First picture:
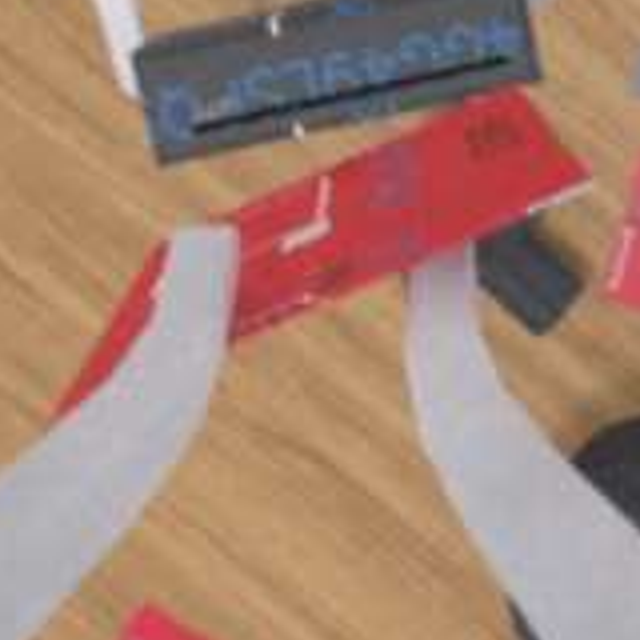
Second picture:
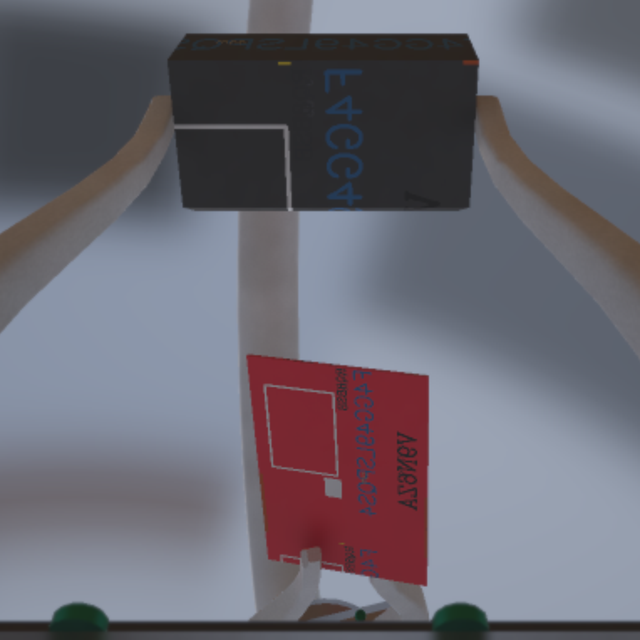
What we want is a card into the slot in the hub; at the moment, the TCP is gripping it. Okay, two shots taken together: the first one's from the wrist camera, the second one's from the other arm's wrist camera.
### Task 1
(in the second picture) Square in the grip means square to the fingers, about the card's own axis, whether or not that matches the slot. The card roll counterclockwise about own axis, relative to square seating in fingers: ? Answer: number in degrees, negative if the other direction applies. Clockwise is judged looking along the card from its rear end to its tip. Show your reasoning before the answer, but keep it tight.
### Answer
Across its tip, its midline runs from (251,355) to (424,375)
Square in the fingers, that would run from (246,381) to (420,348)
So it's rolled about 26° counterclockwise
=> 26
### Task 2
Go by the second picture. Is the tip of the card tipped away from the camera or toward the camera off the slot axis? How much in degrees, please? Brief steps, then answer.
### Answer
Tip at (335,364)
50 mm back along its center line: (342,492)
If it were straight, that would be at (337,491)
The difference has a component of 1.4 px toward the camera
At about 2.66 px/mm, that's 1.4 / 2.66 = 0.5 mm
Its rear end leans asin(0.5 / 50) = 1° that way, so its tip points away from the camera
=> away, 1 deg
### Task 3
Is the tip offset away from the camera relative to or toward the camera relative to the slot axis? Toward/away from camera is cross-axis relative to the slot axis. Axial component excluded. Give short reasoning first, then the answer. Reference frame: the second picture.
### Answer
Tip at (335,364), slot at (333,185)
Gap along the axis ≈ 59.7 mm
Pushed straight in, it lands at (332,180)
Its miss has a component of 5.0 px away from the camera
Scale that way ≈ 1.82 px/mm
Offset = 5.0 / 1.82 = 2.7 mm
=> away
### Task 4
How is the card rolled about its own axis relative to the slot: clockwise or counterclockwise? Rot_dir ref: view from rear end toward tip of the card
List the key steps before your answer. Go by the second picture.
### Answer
Across its tip, its midline runs from (251,355) to (424,375)
Matched to the slot, that would run from (247,366) to (424,362)
So it's rolled about 12° counterclockwise
=> counterclockwise
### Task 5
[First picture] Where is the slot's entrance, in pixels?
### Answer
(349,94)
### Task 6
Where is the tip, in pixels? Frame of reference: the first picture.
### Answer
(336,167)
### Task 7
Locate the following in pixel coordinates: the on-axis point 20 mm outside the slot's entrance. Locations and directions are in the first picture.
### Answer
(345,109)
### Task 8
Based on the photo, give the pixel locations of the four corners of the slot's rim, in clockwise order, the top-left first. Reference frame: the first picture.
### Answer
(197,124), (502,56), (503,64), (199,132)
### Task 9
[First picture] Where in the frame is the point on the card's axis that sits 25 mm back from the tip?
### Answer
(333,195)
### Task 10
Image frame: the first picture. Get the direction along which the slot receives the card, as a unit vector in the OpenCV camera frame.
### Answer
[0.00, -0.22, 0.97]
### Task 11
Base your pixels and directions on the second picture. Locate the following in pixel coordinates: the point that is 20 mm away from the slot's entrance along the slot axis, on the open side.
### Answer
(334,252)
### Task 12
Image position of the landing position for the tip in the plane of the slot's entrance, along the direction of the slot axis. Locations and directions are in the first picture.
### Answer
(351,111)
